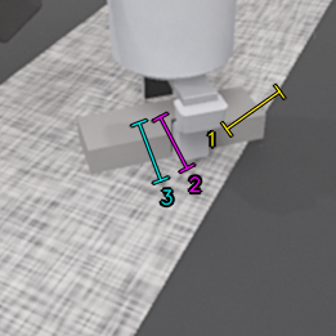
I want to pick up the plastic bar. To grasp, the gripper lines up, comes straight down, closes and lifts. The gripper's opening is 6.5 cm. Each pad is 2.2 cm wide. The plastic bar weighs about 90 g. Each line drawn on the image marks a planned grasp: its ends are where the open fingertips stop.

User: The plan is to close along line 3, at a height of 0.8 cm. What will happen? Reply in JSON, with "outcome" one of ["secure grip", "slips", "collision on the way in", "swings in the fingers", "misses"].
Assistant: {"outcome": "collision on the way in"}
